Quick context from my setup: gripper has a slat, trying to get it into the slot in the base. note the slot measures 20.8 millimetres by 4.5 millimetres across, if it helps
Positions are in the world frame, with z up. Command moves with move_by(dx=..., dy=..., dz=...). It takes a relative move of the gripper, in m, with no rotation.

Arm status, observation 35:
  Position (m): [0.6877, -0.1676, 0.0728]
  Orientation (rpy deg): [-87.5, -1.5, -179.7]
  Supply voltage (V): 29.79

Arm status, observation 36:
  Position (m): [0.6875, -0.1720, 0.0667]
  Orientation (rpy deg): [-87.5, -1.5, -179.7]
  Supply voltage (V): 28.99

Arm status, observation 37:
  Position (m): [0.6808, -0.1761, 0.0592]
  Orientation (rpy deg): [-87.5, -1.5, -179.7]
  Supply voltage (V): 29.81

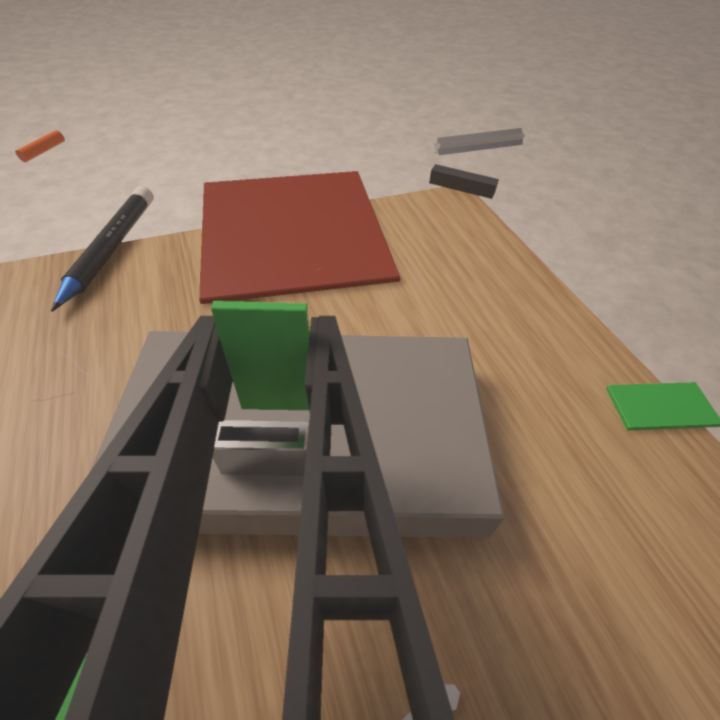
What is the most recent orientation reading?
[-87.5, -1.5, -179.7]

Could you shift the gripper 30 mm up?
move_by(dx=0.0000, dy=0.0000, dz=0.0300)
